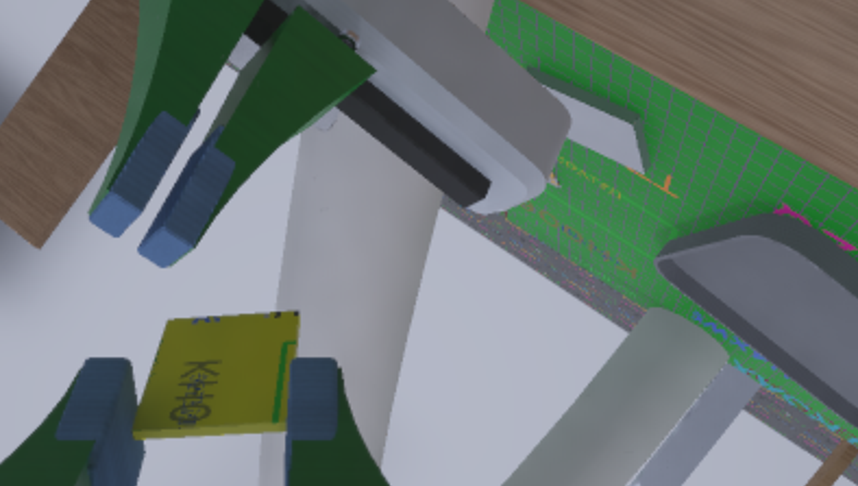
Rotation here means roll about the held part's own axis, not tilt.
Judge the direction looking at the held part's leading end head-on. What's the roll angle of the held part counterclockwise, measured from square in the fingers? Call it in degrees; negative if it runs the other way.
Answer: -6
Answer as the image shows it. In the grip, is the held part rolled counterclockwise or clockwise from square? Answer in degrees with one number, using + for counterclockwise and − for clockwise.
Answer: 6
